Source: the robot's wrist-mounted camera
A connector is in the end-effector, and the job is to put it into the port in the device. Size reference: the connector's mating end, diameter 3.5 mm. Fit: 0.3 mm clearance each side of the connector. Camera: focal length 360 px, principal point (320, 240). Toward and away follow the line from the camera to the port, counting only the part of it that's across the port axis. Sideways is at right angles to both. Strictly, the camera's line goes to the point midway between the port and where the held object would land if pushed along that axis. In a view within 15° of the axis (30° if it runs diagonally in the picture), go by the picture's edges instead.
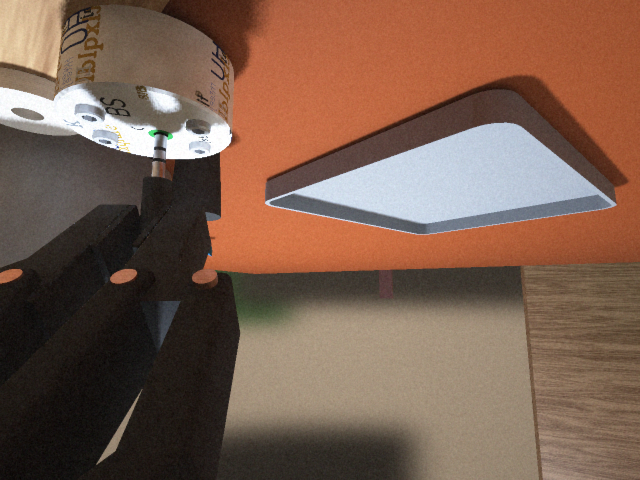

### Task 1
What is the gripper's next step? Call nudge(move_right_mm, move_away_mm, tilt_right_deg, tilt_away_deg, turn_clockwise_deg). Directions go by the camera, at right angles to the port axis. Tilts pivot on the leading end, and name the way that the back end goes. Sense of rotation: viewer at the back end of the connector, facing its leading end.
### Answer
nudge(-0.1, 0.0, 0, 0, 0)
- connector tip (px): (161, 135)
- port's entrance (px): (160, 134)
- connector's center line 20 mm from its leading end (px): (156, 200)
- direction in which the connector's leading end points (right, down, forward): [0.00, -0.99, 0.15]
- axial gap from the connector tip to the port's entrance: 0.0002 m
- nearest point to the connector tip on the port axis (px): (160, 135)
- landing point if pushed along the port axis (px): (161, 134)
